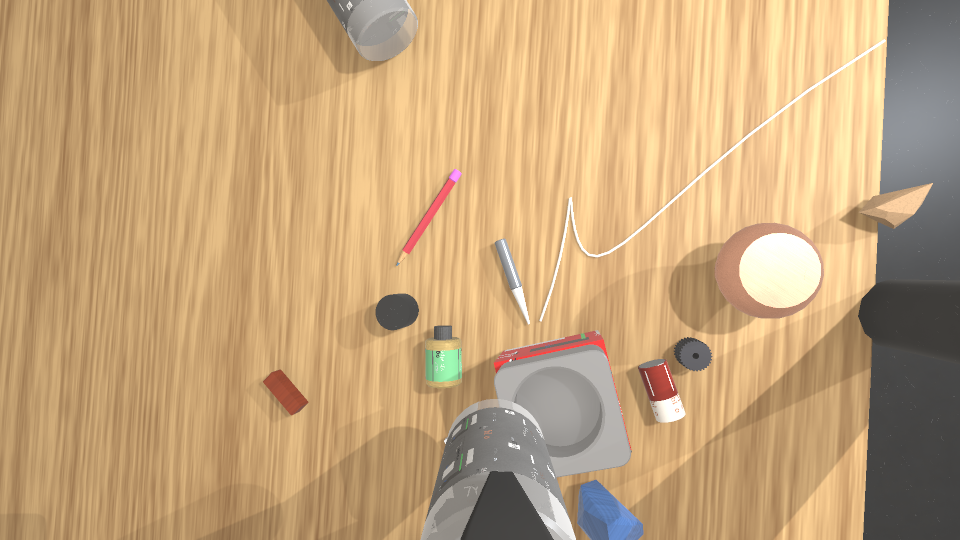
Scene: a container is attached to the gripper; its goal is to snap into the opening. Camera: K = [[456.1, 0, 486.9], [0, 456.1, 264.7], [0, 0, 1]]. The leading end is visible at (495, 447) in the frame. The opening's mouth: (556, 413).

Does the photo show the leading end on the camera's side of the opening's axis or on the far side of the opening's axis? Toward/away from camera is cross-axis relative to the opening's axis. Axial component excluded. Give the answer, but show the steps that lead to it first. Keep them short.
Leading end at (495, 447), opening at (556, 413)
Gap along the axis ≈ 49.1 mm
Pushed straight in, it lands at (504, 423)
Its miss has a component of 24.3 px away from the camera
Scale that way ≈ 1.29 px/mm
Offset = 24.3 / 1.29 = 18.8 mm
So: far side
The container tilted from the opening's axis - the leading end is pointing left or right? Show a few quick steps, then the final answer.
Leading end at (495, 447)
30 mm back along its center line: (495, 465)
If it were straight, that would be at (487, 465)
The difference has a component of 7.8 px right
At about 1.65 px/mm, that's 7.8 / 1.65 = 4.7 mm
Its back end leans asin(4.7 / 30) = 9° that way, so its leading end points left
So: left
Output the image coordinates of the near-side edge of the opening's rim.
(567, 370)
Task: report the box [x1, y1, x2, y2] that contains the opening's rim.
[513, 369, 602, 458]
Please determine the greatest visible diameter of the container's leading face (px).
92 px
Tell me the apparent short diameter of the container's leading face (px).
91 px
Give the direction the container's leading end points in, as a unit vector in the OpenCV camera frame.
[0.01, 0.02, 1.00]
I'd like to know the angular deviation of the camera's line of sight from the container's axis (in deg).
21°
